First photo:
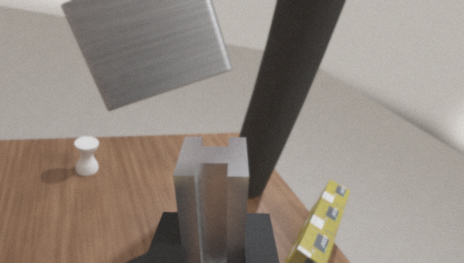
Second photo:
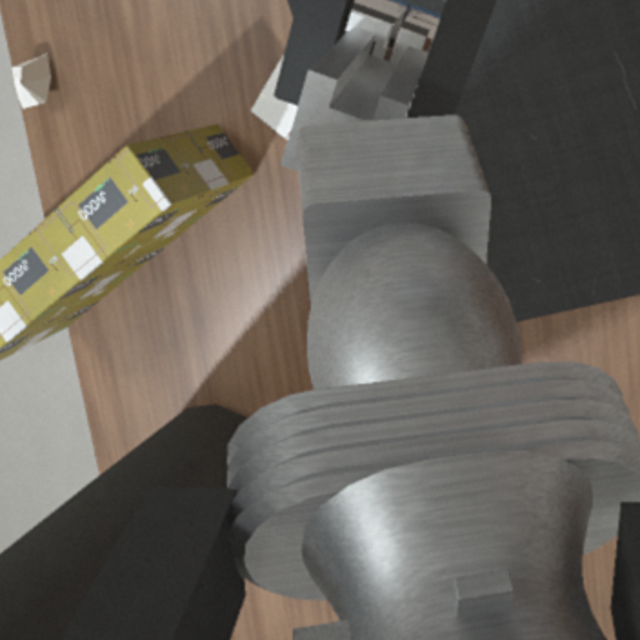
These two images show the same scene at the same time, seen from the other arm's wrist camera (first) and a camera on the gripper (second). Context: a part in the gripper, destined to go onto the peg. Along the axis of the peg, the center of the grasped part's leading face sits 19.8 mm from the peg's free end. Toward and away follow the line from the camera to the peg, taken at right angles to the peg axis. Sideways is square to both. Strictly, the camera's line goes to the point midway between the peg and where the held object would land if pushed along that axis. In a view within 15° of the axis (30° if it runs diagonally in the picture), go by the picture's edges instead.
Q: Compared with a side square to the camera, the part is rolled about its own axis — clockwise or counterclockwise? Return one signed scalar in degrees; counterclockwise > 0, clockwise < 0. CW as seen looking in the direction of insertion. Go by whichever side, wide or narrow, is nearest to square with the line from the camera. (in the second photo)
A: -8

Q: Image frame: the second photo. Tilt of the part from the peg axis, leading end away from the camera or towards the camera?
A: Towards

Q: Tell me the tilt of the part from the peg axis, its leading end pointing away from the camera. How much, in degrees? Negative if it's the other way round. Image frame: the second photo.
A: -13

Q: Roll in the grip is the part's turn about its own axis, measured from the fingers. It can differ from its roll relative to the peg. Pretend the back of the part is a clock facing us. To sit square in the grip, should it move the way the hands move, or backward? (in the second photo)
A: It should move backward, 2°.

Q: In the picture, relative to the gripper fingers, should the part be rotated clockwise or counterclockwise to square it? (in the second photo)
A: It should be rotated counterclockwise.

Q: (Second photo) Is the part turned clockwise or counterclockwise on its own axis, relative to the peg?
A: Counterclockwise

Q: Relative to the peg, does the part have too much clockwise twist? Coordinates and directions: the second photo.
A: No.

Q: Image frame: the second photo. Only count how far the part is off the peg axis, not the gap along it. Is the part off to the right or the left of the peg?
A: It's off to the right.

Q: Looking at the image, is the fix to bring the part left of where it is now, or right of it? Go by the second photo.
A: The fix is to bring it left.

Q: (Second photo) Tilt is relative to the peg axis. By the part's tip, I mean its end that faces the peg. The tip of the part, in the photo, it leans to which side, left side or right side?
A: left

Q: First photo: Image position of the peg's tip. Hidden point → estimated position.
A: (213, 154)

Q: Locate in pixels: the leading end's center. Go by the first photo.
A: (171, 89)

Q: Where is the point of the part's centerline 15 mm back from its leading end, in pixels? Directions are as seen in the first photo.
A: (148, 28)

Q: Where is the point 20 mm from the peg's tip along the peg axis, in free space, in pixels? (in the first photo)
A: (211, 88)

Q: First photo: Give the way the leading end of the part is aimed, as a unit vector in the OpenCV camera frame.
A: [0.30, 0.92, 0.25]

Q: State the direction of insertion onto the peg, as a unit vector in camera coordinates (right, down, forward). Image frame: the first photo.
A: [-0.01, 0.87, 0.50]

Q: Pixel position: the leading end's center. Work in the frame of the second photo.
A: (383, 186)

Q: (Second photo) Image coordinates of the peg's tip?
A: (343, 136)

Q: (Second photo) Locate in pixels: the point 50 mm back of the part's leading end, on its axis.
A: (430, 426)

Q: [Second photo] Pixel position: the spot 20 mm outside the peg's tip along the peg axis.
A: (324, 166)

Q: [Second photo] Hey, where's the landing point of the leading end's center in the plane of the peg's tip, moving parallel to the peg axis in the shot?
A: (395, 154)

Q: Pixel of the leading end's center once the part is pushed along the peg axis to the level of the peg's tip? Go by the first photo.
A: (178, 153)

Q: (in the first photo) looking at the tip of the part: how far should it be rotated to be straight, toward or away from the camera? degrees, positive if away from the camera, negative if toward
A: +18°

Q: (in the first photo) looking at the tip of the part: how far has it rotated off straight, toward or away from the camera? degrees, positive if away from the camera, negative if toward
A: -18°
